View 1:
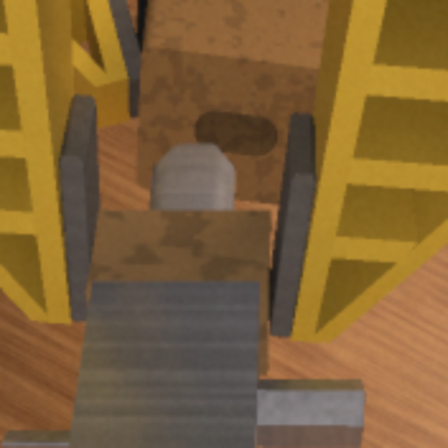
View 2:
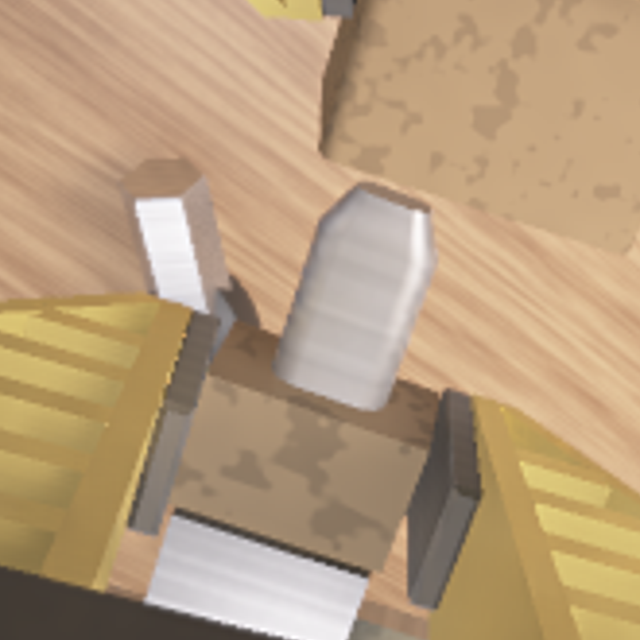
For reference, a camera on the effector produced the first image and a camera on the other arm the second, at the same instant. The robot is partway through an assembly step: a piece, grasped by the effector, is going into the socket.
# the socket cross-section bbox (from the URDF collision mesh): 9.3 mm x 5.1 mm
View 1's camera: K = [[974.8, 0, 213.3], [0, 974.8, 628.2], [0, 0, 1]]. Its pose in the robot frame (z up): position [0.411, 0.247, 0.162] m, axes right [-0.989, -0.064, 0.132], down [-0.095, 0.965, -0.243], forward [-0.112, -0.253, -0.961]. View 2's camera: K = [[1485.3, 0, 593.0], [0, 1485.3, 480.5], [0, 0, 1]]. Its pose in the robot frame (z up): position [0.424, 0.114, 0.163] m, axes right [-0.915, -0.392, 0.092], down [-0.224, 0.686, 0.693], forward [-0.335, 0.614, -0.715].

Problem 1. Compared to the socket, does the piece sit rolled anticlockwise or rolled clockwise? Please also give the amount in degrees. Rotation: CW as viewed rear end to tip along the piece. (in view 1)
anticlockwise, 9 deg
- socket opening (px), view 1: [236, 134]
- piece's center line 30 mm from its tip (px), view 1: [178, 361]
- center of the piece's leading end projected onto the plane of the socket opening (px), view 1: [197, 129]
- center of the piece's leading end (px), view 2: [394, 196]
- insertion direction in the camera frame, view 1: [0.04, -0.90, 0.44]

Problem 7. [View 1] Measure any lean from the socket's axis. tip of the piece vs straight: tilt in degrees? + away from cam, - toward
+2°

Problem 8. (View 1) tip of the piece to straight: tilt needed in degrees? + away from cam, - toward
-2°
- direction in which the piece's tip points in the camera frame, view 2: [0.37, -0.83, -0.42]
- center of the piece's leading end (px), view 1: [195, 155]
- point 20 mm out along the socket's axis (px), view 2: [384, 399]
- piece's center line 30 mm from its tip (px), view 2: [275, 539]
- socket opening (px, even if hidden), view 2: [471, 162]
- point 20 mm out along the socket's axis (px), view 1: [229, 266]

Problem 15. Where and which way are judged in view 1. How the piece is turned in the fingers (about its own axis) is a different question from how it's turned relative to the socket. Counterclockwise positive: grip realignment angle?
-6°

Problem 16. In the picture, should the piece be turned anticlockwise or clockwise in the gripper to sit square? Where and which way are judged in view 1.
clockwise
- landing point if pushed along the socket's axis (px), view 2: [413, 142]
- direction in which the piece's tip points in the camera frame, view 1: [0.05, -0.88, 0.47]
